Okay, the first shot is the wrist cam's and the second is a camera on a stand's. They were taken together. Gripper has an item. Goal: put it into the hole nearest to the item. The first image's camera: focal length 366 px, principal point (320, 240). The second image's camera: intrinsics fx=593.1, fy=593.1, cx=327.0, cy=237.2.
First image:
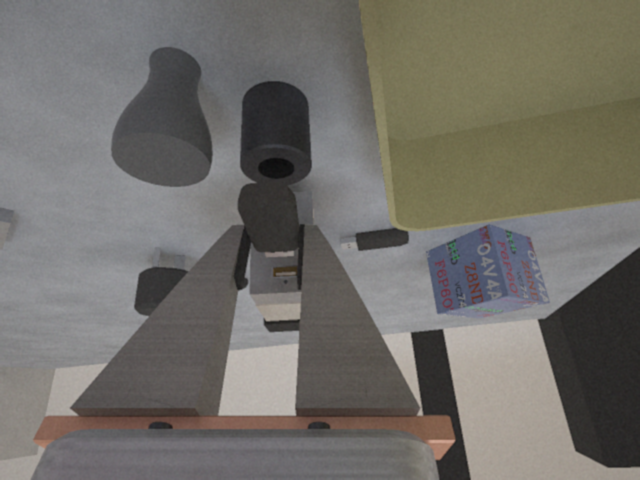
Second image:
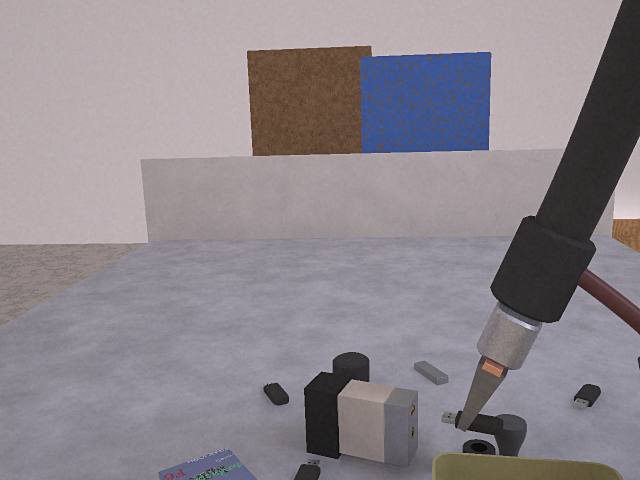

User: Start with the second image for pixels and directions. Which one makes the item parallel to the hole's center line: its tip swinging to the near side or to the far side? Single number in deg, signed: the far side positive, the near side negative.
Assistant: 0
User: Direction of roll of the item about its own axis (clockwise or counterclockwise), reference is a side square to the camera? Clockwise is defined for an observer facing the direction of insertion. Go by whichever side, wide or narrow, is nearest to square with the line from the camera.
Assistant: Counterclockwise
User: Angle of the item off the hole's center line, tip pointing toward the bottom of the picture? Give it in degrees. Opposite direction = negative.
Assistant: 0
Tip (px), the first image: (280, 251)
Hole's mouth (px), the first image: (285, 271)
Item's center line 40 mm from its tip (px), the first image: (268, 208)
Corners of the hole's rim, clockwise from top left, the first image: (272, 267), (297, 266), (298, 275), (272, 277)
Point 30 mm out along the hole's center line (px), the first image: (279, 249)
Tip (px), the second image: (443, 416)
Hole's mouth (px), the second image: (412, 411)
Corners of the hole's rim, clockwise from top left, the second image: (414, 405), (414, 410), (410, 417), (410, 411)
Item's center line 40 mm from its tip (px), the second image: (490, 425)
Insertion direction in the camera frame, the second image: [-0.92, -0.06, 0.40]
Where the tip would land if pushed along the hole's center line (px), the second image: (412, 411)
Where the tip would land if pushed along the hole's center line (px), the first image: (285, 271)
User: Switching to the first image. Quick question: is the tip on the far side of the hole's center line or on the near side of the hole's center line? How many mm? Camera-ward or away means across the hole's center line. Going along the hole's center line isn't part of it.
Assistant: Far side, 0.1 mm
